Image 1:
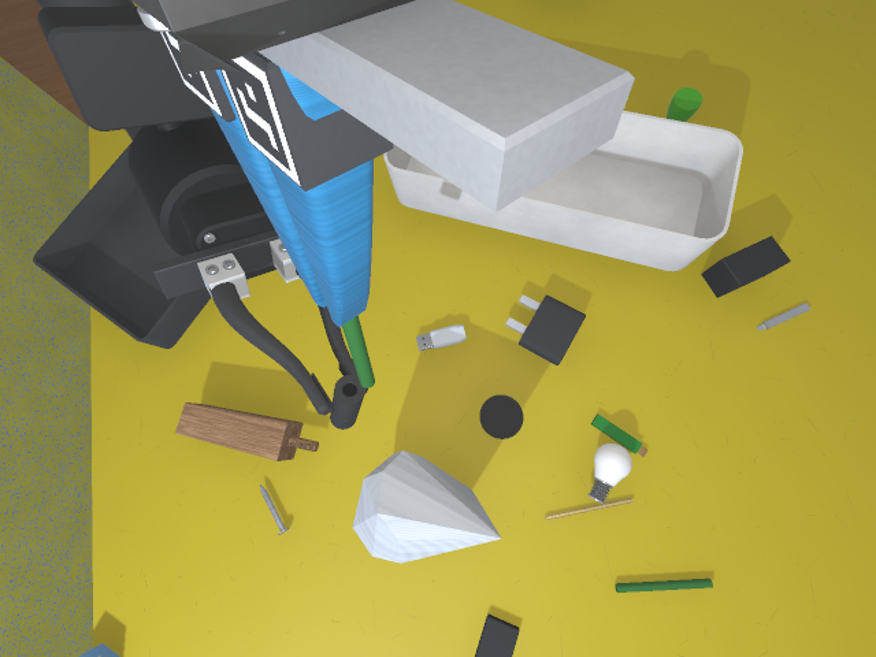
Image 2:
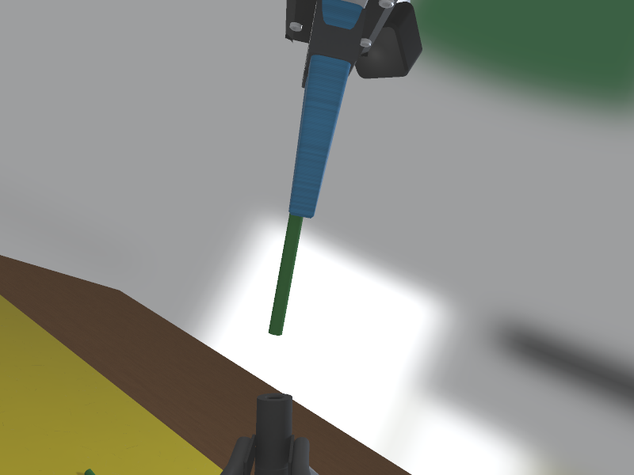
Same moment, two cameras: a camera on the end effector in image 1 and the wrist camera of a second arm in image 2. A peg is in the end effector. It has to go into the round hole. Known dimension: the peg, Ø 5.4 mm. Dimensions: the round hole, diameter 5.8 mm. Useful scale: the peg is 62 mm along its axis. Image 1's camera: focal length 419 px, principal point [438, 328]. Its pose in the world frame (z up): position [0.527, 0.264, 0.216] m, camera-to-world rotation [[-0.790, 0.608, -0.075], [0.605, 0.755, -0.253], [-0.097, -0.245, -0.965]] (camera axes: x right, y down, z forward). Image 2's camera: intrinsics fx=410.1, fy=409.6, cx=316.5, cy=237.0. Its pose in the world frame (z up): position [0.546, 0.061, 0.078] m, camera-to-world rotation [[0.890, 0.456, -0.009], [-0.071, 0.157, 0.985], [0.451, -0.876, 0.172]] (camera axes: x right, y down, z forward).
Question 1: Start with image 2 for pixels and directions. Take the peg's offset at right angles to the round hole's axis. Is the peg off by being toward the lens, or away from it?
Away from the lens, 7 mm.
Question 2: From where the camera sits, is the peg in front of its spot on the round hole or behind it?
behind
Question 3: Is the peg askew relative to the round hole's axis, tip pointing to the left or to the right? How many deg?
Left, 8.5 deg
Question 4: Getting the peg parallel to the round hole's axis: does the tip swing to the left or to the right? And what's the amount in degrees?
Right, 8.5 deg
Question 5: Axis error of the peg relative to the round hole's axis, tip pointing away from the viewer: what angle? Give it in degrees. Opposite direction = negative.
13.5
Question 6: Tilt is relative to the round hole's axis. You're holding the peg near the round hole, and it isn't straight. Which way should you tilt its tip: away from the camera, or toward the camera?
toward
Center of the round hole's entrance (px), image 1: [350, 389]
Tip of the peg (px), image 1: [367, 381]
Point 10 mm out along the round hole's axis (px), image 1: [352, 379]
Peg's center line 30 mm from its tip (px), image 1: [354, 336]
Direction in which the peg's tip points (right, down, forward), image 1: [0.00, 0.57, 0.82]
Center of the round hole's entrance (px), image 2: [274, 396]
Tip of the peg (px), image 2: [275, 333]
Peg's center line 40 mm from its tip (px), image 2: [293, 231]
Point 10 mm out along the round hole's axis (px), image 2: [275, 368]
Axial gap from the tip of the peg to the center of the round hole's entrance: 22 mm
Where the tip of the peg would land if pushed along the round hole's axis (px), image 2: [273, 392]
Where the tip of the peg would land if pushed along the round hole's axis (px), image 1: [361, 402]
